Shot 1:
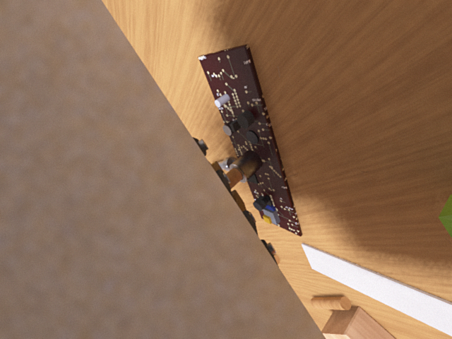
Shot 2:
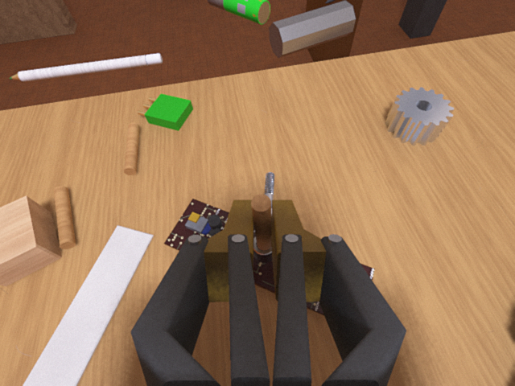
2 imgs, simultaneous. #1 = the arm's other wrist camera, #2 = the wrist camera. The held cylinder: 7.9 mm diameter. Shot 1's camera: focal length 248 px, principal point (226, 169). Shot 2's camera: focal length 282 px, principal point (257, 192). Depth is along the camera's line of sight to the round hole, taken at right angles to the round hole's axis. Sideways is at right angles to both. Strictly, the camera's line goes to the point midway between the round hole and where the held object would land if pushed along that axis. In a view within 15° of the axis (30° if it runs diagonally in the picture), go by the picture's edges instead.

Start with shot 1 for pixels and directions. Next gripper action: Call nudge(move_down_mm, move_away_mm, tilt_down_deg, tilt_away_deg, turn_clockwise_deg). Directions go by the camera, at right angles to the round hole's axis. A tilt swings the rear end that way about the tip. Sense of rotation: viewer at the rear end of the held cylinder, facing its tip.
nudge(0.2, 0.0, 0, 0, 0)

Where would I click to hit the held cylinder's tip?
(237, 173)

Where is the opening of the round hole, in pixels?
(237, 173)

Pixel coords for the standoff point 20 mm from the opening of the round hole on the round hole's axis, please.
(210, 197)

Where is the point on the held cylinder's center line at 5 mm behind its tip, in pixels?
(230, 179)

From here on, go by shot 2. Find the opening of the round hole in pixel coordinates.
(263, 243)

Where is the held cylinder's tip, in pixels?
(264, 243)

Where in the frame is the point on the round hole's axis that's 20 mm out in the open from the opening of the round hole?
(262, 227)

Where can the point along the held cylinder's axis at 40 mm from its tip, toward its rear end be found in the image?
(261, 206)

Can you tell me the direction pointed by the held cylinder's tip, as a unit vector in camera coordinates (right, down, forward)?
[0.05, 0.52, 0.85]

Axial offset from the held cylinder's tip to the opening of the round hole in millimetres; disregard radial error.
0.2 mm

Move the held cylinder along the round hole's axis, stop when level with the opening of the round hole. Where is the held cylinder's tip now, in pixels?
(264, 243)

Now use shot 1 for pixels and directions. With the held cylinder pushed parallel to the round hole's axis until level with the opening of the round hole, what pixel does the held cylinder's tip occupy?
(237, 173)
